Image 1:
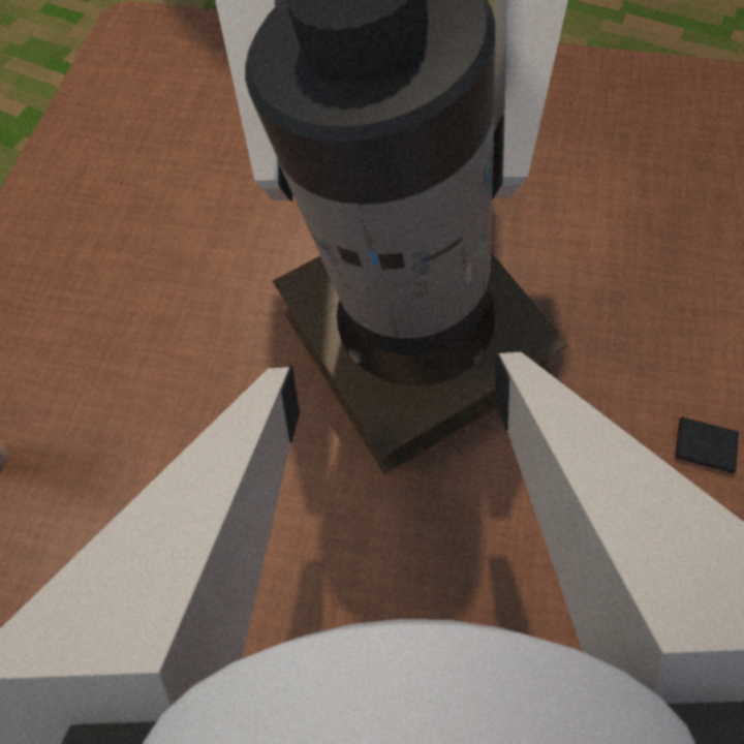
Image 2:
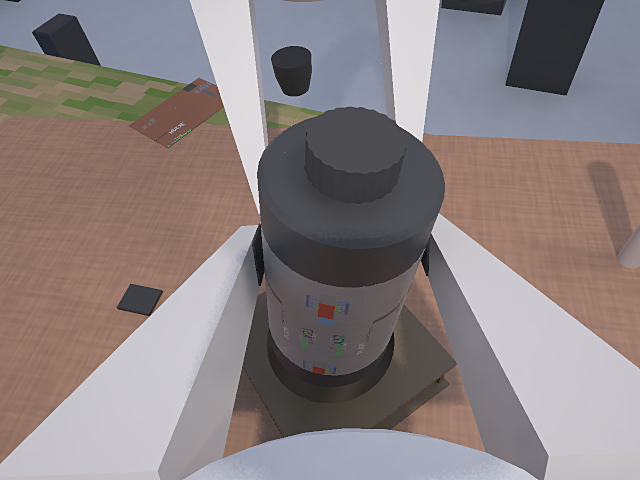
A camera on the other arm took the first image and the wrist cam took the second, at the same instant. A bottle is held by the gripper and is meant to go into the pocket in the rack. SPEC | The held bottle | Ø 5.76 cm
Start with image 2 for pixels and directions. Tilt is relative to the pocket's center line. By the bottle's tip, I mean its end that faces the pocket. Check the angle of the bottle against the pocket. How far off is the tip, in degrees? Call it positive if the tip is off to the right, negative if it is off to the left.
-7°
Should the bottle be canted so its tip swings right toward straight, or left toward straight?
Right
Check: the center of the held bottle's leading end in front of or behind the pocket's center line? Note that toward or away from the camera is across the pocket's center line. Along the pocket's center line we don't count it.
in front
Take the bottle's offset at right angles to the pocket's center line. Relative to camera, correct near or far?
Far
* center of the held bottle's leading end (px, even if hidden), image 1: (415, 291)
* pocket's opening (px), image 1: (415, 313)
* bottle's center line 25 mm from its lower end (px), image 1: (408, 254)
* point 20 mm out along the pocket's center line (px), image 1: (416, 287)
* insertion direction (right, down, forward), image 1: [0.05, 0.39, 0.92]
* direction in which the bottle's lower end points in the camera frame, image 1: [0.18, 0.39, 0.90]
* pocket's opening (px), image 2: (330, 338)
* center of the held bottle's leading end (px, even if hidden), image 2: (328, 330)
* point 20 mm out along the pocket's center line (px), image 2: (327, 320)
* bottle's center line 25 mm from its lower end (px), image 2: (332, 305)
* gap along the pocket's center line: 13.6 mm
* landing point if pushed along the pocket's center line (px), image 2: (330, 342)
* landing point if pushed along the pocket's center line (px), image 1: (414, 308)
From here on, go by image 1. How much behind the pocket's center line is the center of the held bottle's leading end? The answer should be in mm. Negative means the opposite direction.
2.1
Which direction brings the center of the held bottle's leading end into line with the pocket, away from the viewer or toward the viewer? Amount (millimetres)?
2.1 mm toward
